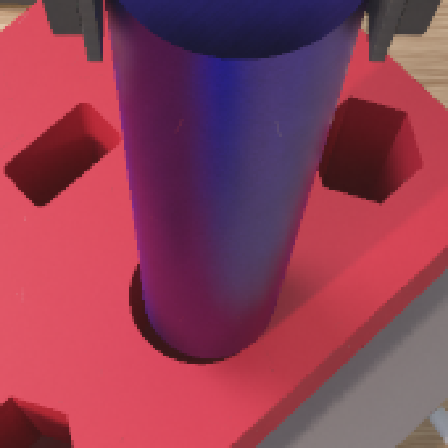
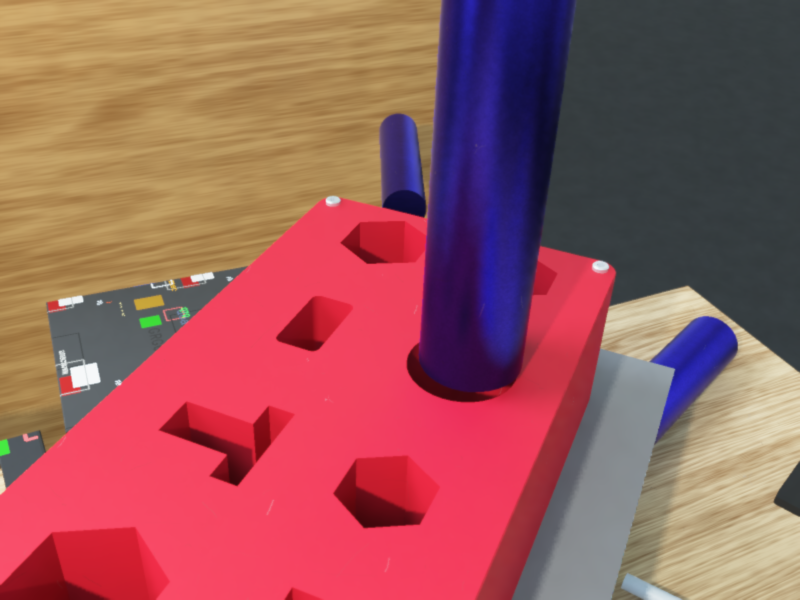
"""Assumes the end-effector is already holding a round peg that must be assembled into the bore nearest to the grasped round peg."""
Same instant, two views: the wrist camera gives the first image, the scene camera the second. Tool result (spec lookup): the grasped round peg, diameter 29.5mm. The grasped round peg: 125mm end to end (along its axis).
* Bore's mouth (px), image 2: (462, 365)
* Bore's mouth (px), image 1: (199, 295)
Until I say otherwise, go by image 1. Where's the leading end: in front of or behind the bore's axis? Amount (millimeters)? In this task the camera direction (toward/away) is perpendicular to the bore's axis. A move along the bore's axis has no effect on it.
0 mm
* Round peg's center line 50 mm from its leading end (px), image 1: (217, 208)
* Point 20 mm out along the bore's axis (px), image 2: (467, 308)
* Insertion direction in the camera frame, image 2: [-0.04, 0.82, 0.57]
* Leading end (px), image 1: (209, 294)
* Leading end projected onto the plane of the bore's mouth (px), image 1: (209, 297)
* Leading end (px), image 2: (470, 358)
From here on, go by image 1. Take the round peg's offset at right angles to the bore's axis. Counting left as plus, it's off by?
-2 mm
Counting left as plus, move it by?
2 mm
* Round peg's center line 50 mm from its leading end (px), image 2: (486, 203)
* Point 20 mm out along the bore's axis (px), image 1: (201, 266)
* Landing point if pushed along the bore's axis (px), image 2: (469, 364)
